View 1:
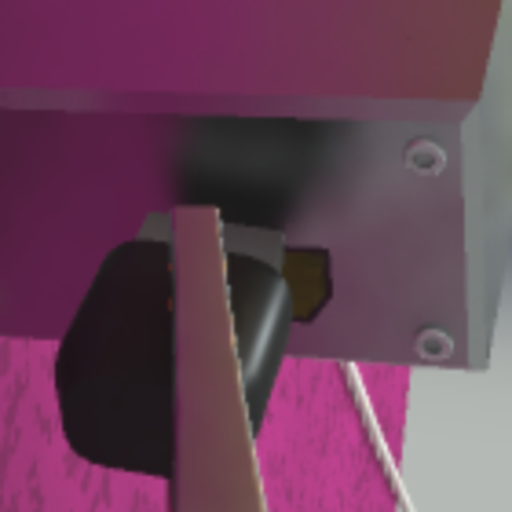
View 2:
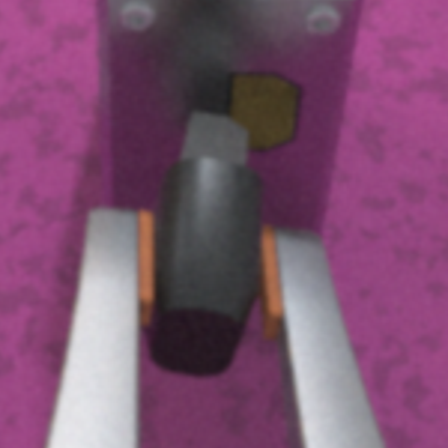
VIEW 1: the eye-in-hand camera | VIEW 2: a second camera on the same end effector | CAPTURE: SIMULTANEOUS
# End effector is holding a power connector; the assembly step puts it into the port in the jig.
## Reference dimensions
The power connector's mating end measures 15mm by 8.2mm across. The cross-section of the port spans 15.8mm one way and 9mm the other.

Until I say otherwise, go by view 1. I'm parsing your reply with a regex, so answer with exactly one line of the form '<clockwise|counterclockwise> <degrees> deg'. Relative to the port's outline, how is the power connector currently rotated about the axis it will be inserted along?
clockwise 7.6 deg
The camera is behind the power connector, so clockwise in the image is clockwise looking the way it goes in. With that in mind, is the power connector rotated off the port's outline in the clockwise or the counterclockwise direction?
It's rotated off in the clockwise direction.
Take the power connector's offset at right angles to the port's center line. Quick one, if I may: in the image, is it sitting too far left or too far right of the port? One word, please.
left
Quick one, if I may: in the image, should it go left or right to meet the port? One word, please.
right
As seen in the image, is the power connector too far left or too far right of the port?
Too far left
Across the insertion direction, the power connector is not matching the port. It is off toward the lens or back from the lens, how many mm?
Toward the lens, 5 mm.
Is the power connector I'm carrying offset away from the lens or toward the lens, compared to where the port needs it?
It's offset toward the lens.
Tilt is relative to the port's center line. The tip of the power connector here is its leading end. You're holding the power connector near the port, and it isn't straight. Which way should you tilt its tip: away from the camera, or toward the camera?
toward
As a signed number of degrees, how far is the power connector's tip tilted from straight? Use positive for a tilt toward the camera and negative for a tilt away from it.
-4.3°
